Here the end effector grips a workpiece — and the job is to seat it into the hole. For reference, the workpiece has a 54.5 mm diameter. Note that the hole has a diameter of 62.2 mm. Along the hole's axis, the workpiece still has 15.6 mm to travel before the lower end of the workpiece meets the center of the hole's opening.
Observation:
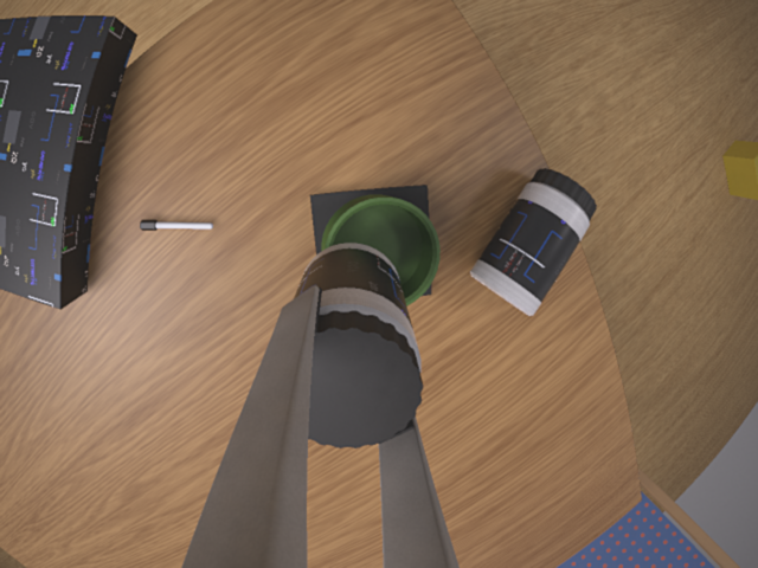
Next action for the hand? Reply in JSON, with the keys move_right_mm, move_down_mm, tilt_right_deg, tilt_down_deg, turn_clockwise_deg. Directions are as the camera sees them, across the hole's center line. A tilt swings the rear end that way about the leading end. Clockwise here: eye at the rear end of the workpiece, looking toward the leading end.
{"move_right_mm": 22.2, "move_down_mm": -13.7, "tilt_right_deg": 9, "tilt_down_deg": -4, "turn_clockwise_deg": 0}
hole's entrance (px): (384, 257)
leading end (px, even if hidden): (350, 289)
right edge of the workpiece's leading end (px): (396, 289)
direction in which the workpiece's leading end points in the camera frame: [-0.05, -0.37, 0.93]
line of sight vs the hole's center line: 18 degrees
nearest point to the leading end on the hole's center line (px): (390, 263)
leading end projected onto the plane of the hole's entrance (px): (347, 281)
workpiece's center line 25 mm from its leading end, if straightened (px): (357, 305)
